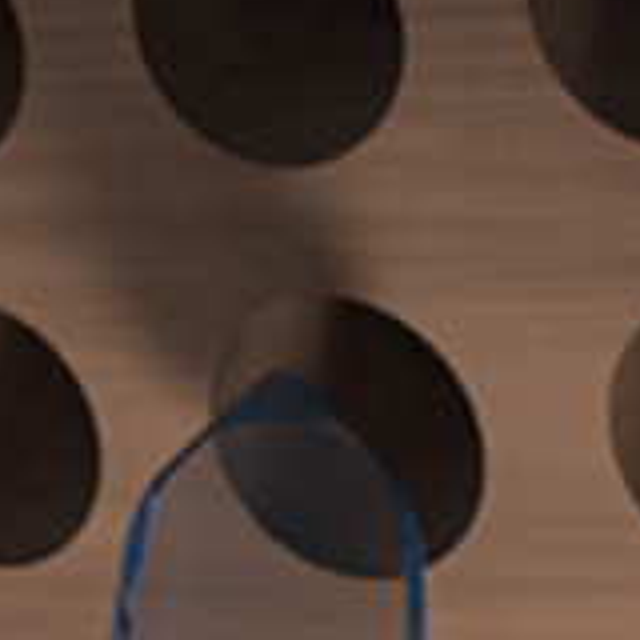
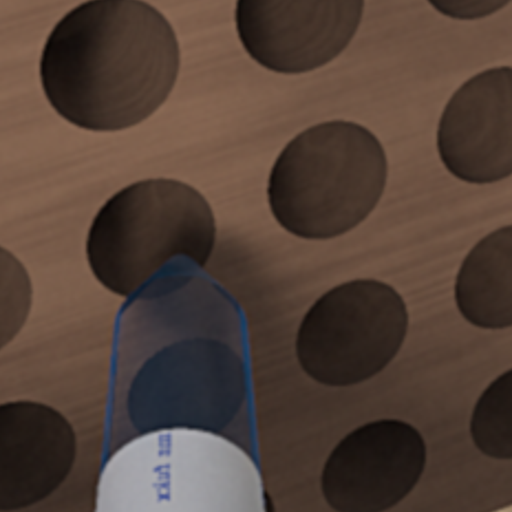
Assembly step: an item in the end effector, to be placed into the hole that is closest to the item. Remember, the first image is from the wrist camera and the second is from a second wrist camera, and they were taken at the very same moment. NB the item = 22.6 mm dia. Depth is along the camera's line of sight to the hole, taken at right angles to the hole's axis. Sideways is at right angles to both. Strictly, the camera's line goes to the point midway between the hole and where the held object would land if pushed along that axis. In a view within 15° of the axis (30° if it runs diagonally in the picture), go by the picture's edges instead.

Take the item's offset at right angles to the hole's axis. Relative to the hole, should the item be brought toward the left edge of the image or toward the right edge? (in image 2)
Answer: It should be brought toward the left edge.
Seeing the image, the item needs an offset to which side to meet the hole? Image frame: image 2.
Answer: The left
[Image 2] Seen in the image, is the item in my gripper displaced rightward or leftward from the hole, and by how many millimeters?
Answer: Rightward, 1.7 mm
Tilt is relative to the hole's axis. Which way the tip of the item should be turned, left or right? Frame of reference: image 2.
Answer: It should be turned to the left.
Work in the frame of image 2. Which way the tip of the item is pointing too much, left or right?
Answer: It points too much to the right.
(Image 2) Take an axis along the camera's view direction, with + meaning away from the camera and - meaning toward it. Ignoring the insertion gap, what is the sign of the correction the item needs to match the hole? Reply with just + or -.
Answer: -
